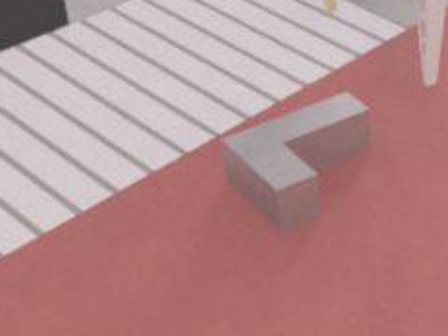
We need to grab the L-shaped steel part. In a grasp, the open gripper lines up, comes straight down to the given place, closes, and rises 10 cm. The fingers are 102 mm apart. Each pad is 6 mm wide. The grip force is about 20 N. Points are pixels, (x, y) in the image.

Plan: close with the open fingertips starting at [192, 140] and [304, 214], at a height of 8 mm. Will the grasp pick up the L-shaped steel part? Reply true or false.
false
